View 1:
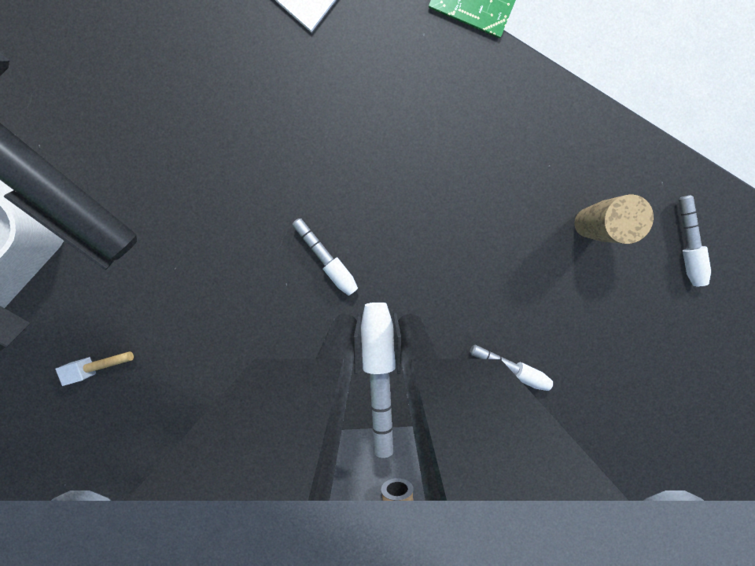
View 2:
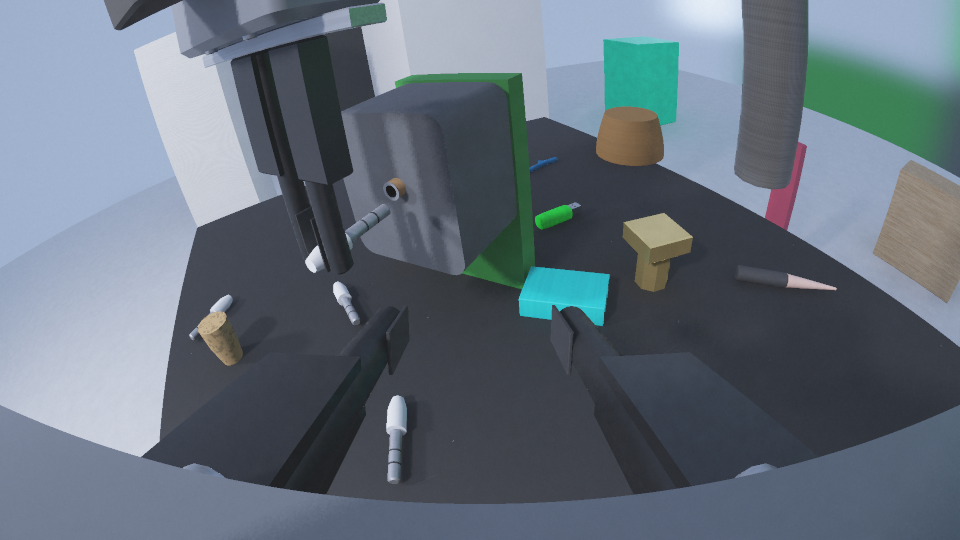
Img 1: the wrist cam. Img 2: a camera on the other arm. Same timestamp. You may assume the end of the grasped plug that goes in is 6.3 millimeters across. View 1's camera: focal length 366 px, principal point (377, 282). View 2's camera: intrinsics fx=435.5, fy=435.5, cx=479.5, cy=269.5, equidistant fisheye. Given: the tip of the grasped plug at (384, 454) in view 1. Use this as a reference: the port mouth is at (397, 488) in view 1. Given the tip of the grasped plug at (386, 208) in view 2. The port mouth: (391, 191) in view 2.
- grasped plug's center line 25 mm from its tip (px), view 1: (380, 382)
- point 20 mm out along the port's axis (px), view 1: (394, 430)
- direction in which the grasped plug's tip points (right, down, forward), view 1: [0.05, 0.99, 0.12]
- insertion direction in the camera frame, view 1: [0.05, 0.99, 0.12]
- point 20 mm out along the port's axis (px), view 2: (364, 210)
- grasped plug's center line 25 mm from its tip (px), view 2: (351, 234)
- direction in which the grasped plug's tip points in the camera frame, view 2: [0.51, -0.55, 0.66]
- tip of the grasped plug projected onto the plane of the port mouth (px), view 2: (398, 200)
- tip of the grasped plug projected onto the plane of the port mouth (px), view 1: (385, 480)
